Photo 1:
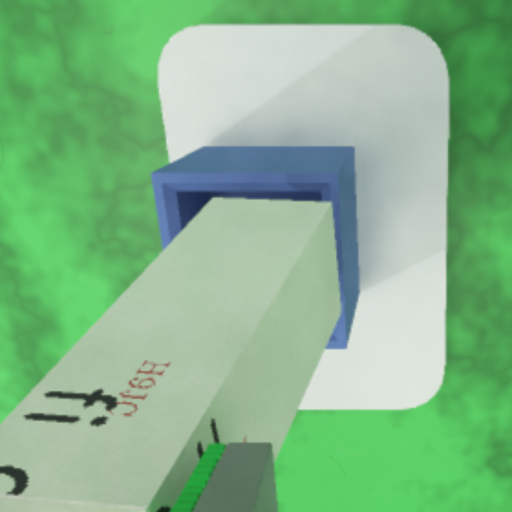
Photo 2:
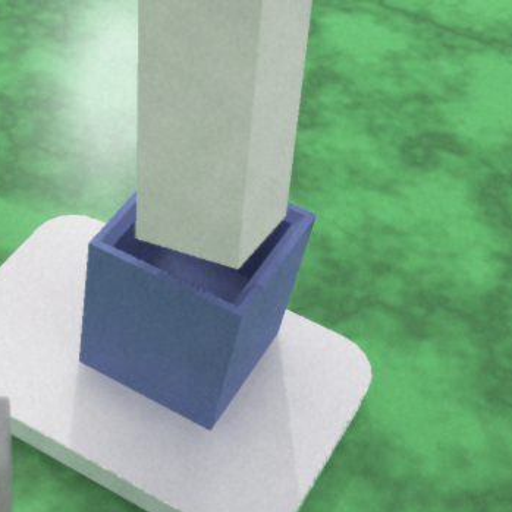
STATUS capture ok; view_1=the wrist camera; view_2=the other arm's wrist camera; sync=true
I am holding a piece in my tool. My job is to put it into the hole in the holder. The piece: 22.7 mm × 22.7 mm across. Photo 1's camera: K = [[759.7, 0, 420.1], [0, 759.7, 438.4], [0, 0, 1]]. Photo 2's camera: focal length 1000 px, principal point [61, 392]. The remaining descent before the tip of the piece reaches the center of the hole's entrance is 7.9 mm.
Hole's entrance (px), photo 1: [254, 265]
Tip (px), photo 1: [280, 256]
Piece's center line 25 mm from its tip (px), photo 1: [238, 320]
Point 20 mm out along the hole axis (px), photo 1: [232, 295]
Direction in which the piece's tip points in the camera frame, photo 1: [0.14, -0.62, 0.78]
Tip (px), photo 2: [211, 227]
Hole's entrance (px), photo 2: [204, 228]
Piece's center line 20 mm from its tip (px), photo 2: [217, 138]
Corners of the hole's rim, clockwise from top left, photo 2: [178, 166], [294, 217], [233, 297], [112, 239]
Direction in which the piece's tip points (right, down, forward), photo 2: [0.04, 0.75, 0.65]
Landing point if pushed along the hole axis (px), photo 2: [205, 254]
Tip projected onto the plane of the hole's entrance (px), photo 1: [286, 246]

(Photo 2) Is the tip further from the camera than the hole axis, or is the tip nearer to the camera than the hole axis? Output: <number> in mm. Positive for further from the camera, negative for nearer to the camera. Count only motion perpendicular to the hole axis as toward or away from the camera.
-7.9

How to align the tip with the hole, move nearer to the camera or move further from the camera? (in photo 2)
Further

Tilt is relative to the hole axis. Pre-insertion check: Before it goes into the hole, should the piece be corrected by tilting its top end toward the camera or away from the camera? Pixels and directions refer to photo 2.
Its top end should be tilted 11° toward the camera.

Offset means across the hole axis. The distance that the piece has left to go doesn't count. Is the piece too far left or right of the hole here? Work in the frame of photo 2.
right

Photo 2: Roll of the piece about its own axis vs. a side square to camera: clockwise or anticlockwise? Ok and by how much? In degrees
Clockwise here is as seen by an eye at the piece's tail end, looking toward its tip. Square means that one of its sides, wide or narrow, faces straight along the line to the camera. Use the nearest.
Clockwise, 25 degrees

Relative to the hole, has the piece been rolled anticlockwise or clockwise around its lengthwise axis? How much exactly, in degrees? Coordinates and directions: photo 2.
0 degrees

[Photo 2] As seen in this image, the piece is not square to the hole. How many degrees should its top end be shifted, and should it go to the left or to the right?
7 degrees, to the right

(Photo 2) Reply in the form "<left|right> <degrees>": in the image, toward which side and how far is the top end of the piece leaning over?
left 7

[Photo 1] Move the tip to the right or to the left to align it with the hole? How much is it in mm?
Left, 7.0 mm

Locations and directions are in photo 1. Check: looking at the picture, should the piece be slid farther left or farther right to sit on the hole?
Farther left

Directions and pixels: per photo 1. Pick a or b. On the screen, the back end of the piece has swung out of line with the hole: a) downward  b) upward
a

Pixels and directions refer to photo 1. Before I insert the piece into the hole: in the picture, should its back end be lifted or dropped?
Lifted

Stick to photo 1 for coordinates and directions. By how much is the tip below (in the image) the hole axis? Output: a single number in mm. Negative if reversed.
-4.0

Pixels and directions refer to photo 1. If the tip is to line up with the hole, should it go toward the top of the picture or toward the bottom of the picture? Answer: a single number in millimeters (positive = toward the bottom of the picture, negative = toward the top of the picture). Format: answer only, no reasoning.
4.0
